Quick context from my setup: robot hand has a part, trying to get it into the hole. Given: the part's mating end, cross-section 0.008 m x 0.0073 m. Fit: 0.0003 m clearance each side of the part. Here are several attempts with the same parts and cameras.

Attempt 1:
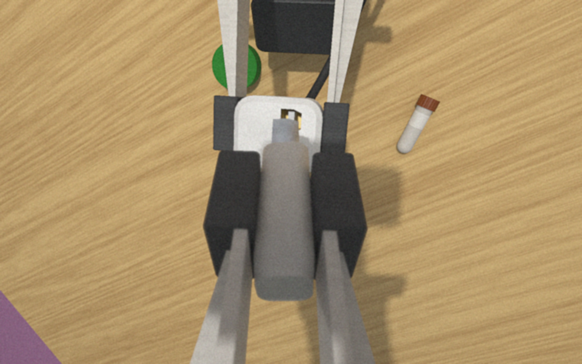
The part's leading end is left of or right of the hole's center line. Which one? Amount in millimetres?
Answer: Right, 1.7 mm

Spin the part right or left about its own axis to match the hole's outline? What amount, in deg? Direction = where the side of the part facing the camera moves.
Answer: Right, 4°

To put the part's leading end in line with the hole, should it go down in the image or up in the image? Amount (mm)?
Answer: Up, 0.5 mm

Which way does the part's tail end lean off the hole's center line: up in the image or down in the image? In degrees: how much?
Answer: Down, 32°

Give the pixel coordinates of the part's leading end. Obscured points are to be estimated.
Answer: (286, 129)

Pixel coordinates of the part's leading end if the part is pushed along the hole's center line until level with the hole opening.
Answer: (295, 122)

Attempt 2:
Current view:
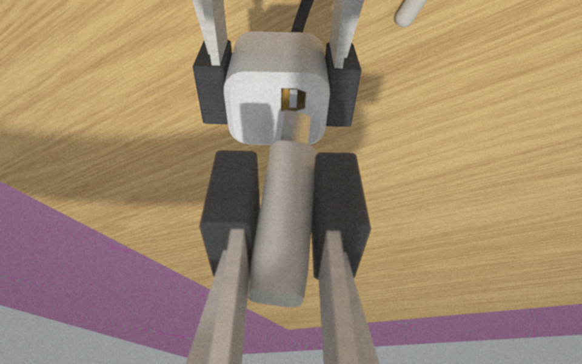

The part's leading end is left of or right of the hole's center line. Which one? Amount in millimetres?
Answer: Right, 0.8 mm

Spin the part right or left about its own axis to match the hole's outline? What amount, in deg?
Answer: Left, 6°

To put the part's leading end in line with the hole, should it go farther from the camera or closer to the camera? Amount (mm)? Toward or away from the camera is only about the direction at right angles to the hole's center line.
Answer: Farther, 1.4 mm

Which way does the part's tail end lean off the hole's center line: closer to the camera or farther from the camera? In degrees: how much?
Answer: Farther, 9°

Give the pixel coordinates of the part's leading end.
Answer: (296, 121)

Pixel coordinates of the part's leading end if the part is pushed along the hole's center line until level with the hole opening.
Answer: (295, 96)
